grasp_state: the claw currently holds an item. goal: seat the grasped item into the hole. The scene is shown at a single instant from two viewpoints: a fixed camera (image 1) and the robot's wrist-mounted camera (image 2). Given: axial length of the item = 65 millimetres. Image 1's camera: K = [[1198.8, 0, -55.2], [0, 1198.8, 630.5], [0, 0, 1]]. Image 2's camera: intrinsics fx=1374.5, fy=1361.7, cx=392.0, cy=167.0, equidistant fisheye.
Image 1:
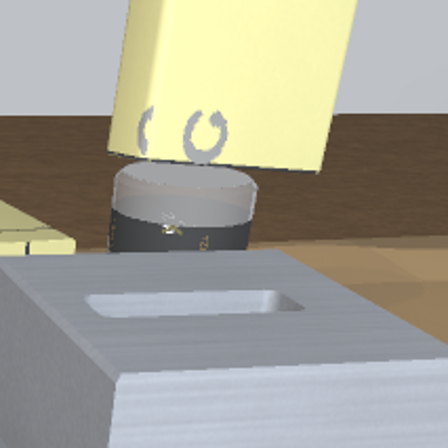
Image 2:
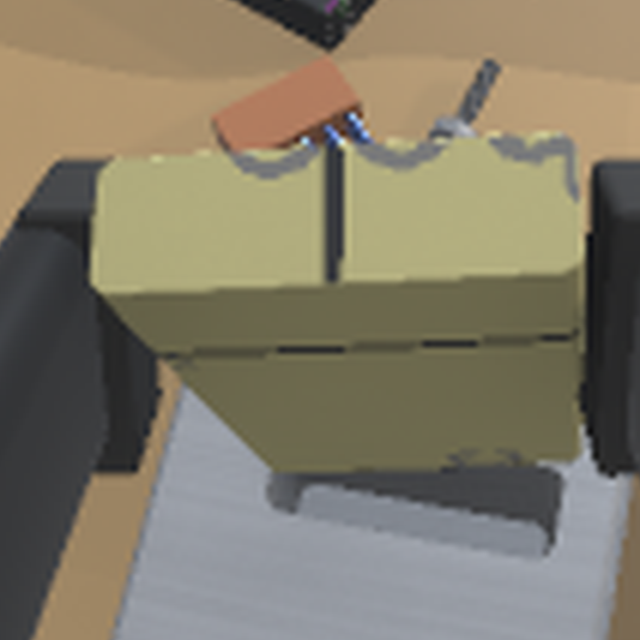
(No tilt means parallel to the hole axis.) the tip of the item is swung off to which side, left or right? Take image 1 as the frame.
left
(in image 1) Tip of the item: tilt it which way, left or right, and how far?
2° to the right
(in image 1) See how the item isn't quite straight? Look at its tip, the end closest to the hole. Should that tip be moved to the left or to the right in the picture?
Right
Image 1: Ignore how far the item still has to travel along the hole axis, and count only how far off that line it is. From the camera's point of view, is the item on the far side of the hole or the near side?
The near side
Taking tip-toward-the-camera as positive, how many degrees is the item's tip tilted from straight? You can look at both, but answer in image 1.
7 degrees
